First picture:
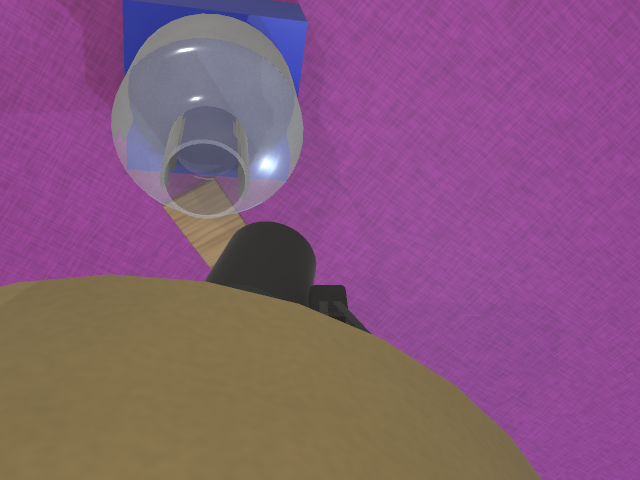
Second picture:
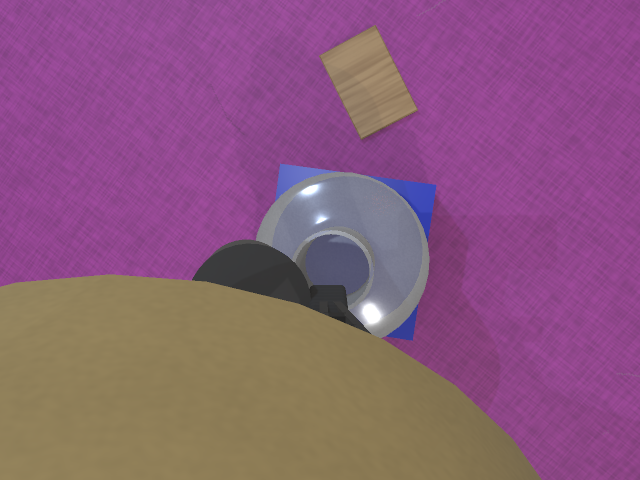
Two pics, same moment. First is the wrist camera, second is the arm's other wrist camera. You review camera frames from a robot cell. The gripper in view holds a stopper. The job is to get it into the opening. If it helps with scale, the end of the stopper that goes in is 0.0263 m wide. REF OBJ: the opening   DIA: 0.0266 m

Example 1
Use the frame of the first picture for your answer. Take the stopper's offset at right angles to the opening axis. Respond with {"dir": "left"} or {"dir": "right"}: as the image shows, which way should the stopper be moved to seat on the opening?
{"dir": "left"}
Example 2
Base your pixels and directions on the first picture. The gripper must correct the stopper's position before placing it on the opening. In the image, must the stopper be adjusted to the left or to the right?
To the left
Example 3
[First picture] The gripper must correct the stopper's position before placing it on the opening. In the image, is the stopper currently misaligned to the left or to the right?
To the right
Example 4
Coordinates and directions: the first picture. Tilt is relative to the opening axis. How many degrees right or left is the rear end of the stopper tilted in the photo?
15° left.
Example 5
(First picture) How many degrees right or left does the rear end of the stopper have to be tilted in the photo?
15° right.
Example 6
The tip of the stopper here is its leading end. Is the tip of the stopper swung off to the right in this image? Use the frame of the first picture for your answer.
Yes.
